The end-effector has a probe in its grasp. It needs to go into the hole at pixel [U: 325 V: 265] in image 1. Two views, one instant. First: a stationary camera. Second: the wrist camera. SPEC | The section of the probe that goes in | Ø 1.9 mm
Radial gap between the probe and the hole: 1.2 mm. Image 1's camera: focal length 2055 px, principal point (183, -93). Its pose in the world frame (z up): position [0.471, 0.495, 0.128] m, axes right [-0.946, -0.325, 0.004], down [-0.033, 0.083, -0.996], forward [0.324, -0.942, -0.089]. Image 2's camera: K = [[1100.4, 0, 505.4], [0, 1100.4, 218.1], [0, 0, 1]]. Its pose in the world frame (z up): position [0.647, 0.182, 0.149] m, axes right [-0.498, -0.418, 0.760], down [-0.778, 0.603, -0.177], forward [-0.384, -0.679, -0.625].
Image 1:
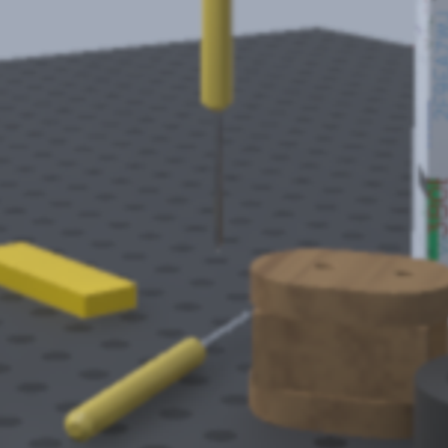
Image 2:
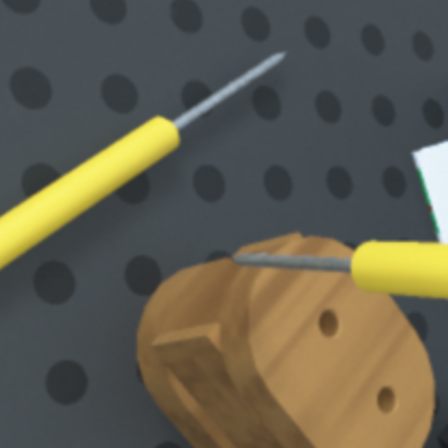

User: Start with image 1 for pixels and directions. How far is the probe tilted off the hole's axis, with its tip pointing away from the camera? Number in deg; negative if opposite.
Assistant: 13
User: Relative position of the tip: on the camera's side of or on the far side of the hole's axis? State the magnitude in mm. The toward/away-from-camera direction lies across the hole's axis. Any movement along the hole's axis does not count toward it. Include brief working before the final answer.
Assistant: Image 1: tip at (217, 252), hole at (325, 265)
Image 2: tip at (232, 259), hole at (330, 324)
Let g be the gap along the axis, d the offset away from image 1's camera, and s the offset to the right in image 1
s ≈ -22.5 mm
In image 1 it looks 2.3 mm out along the axis: 0.97 g + 0.26 d + 0.01 s = 2.3
In image 2 it looks -11.7 mm across the axis (down is positive): -0.77 d + 0.63 s = -11.7
Solving: g = 3.5 mm, d = -3.2 mm
Answer: Camera's side, 3.2 mm
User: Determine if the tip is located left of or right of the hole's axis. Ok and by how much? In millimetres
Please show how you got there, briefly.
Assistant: Tip at (217, 252), hole at (325, 265)
Gap along the axis ≈ 3.4 mm
Pushed straight in, it lands at (217, 268)
Its miss has a component of 107.5 px left
Scale that way ≈ 4.77 px/mm
Offset = 107.5 / 4.77 = 22.5 mm
Answer: Left, 22.5 mm
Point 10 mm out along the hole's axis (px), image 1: (325, 219)
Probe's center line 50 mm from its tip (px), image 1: (217, 28)
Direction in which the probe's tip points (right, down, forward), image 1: [0.01, 0.95, 0.30]
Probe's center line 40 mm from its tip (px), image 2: (400, 268)
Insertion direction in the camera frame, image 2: [-0.76, 0.18, 0.63]
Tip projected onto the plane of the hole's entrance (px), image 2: (218, 263)
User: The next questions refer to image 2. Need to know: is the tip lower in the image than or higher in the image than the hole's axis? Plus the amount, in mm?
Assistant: Higher, 12.8 mm
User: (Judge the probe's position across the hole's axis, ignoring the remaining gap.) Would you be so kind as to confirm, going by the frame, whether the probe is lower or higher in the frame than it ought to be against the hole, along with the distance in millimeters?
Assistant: Higher, 12.8 mm
